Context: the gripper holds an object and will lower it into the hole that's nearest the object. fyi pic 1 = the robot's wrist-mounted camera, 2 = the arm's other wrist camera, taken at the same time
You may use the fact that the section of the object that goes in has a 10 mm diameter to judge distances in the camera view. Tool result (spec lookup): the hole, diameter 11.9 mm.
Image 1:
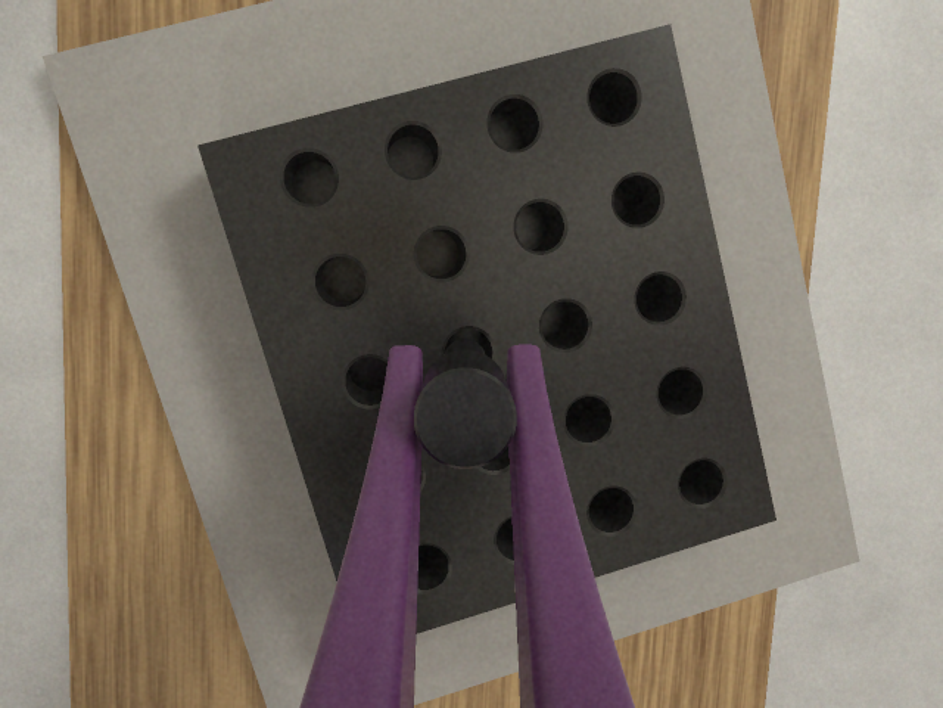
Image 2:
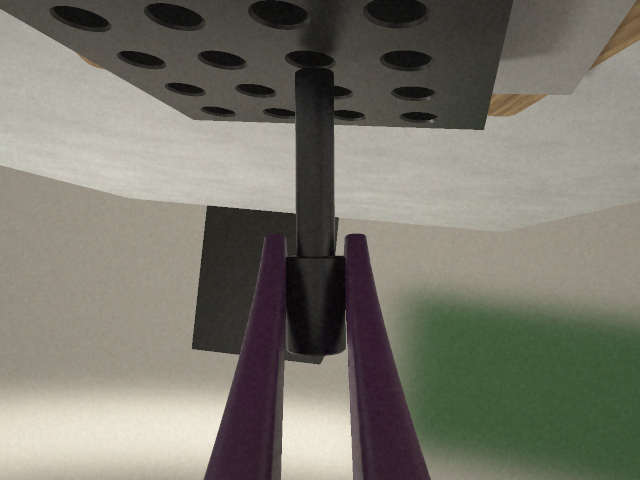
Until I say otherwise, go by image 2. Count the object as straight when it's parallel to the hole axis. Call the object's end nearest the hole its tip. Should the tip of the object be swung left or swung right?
It should be swung right.
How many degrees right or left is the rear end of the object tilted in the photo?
6° right.
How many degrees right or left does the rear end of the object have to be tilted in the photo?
6° left.
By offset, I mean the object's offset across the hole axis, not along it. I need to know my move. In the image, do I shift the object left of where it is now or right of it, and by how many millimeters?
Left of it, 1.3 mm
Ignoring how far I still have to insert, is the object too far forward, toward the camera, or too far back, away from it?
It's too far forward.
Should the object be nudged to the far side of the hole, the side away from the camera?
Yes
